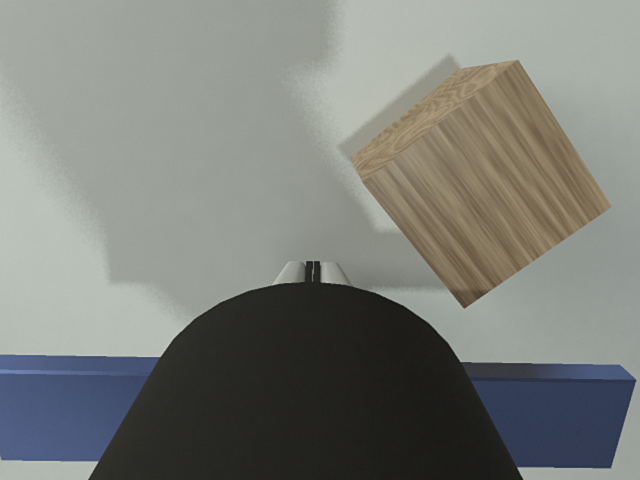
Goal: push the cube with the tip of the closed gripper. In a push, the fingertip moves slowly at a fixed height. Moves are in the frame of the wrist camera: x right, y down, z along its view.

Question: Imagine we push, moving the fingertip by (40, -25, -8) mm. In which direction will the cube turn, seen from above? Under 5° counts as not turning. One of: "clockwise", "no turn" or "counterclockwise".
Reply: counterclockwise

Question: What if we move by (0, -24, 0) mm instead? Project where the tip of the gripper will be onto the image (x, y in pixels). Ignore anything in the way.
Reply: (312, 211)

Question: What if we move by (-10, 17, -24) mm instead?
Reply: (278, 349)

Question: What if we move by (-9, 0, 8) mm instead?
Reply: (287, 280)
